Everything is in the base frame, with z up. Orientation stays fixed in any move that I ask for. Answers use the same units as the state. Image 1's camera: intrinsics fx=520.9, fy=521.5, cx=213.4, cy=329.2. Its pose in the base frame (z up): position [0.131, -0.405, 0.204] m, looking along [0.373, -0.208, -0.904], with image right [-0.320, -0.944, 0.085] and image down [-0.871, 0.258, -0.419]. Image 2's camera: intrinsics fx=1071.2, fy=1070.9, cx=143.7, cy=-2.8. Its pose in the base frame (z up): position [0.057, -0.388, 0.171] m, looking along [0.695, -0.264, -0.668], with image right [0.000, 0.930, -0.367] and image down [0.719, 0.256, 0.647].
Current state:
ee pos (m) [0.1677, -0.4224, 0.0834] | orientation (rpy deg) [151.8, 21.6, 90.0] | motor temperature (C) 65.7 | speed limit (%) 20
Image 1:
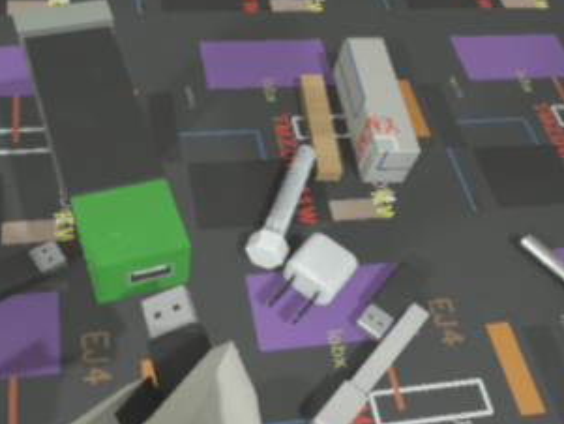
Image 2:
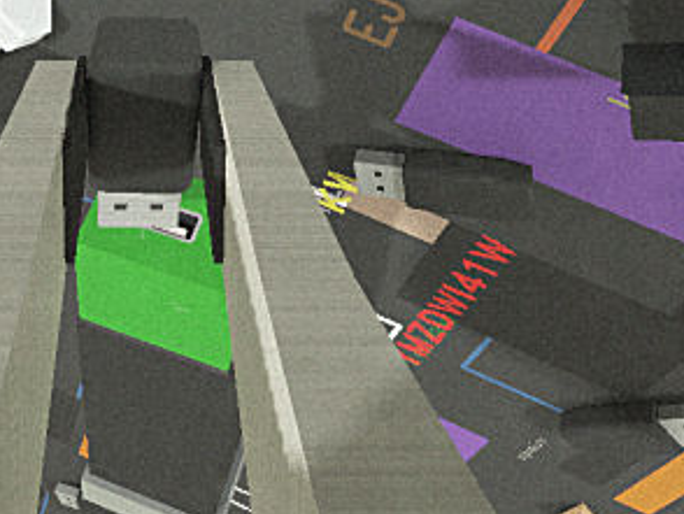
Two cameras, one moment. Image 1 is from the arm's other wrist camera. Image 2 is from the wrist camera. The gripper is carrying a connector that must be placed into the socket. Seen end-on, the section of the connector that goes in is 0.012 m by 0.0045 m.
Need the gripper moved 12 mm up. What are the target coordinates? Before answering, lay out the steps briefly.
Now at [0.1677, -0.4224, 0.0834]
Move by [0.0000, 0.0000, 0.0120]
x: 0.1677 + 0.0000 = 0.1677
y: -0.4224 + 0.0000 = -0.4224
z: 0.0834 + 0.0120 = 0.0954
Final answer: [0.1677, -0.4224, 0.0954]
